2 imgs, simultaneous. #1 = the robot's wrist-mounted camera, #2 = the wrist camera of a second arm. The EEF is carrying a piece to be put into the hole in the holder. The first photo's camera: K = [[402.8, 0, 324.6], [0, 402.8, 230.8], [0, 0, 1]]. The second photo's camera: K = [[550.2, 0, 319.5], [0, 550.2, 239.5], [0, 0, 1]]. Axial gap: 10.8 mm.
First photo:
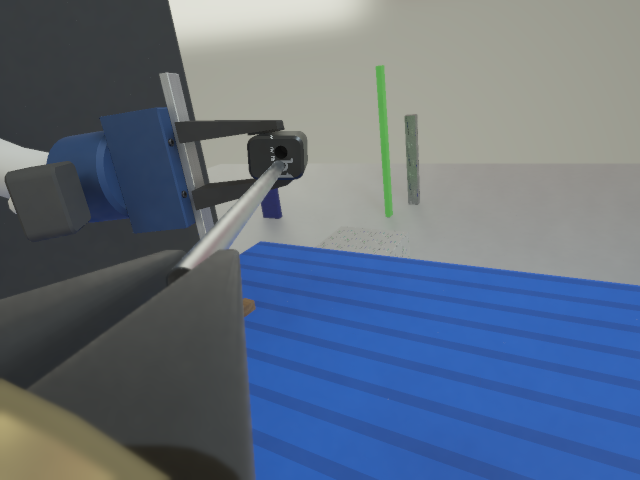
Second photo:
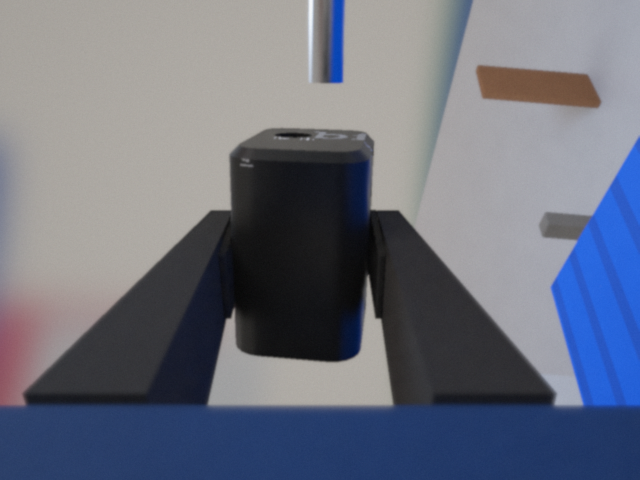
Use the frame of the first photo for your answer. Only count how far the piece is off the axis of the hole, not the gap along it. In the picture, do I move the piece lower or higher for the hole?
Move it higher in the picture.

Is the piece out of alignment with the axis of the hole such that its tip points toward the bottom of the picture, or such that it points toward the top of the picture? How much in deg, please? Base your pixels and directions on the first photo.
0 degrees

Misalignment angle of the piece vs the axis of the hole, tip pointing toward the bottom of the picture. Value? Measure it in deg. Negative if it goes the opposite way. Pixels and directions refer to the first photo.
0
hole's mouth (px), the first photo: (281,152)
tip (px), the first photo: (278,166)
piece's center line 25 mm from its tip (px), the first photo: (272,173)
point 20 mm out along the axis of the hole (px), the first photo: (276,156)
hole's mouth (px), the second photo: (293,135)
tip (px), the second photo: (326,82)
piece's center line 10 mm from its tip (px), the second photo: (326,29)
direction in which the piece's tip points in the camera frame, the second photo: [-0.01, 0.95, 0.32]
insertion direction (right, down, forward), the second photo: [-0.02, 0.95, 0.32]
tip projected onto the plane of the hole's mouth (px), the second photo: (324,136)
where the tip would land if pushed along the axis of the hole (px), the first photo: (280,163)

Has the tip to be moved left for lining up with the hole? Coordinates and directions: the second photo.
yes

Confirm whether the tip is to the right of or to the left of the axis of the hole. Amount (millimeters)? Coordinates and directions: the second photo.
right, 6.6 mm
